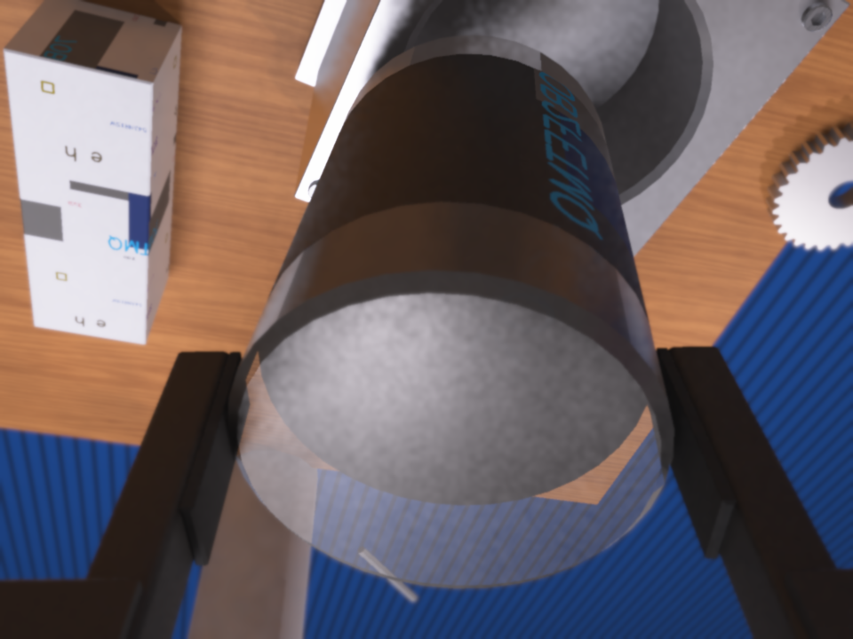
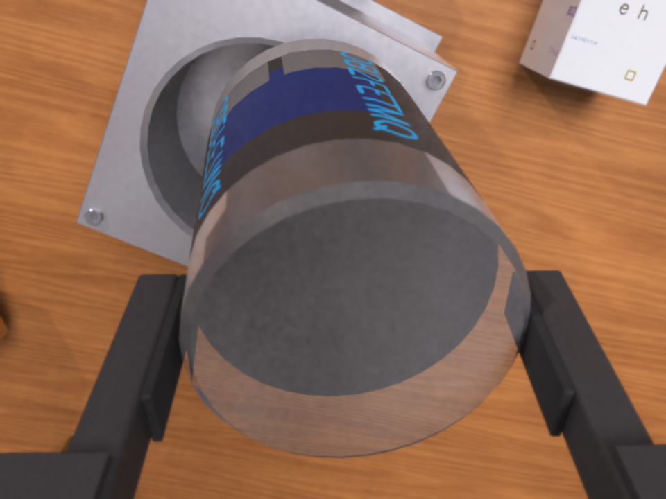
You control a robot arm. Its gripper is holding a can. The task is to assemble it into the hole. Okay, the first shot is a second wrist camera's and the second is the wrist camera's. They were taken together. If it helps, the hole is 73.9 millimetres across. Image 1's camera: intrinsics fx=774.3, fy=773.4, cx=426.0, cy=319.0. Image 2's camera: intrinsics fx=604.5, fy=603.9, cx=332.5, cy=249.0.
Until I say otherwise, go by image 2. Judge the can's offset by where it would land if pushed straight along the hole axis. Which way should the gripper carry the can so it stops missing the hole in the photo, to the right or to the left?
It should carry it to the left.
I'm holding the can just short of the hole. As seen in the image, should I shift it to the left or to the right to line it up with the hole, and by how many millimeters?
To the left, 17.9 mm
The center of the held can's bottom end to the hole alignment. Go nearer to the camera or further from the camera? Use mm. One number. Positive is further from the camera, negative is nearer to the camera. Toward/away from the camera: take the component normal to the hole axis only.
13.8
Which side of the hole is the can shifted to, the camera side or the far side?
The camera side, 13.8 mm.
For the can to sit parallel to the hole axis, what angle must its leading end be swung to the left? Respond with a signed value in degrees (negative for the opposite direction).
-7
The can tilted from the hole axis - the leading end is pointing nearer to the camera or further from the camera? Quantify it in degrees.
nearer, 5 deg
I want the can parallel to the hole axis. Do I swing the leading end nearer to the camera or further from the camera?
further
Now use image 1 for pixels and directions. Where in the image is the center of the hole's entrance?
[552, 101]
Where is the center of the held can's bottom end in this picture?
[471, 167]
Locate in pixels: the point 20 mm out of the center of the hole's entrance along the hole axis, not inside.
[563, 144]
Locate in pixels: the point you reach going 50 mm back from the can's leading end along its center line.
[460, 283]
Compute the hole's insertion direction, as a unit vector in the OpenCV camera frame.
[-0.01, -0.70, 0.72]
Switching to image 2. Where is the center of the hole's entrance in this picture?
[254, 156]
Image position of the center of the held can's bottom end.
[314, 142]
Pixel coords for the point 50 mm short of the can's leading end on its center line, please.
[332, 220]
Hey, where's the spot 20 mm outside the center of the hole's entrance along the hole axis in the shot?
[248, 175]
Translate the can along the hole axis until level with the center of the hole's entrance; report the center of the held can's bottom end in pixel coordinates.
[314, 130]
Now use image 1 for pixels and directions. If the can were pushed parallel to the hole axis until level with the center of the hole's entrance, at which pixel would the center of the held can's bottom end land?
[467, 134]
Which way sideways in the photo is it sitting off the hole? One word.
left
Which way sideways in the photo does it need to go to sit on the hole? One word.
right
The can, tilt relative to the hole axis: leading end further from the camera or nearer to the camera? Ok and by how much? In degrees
further, 8 deg
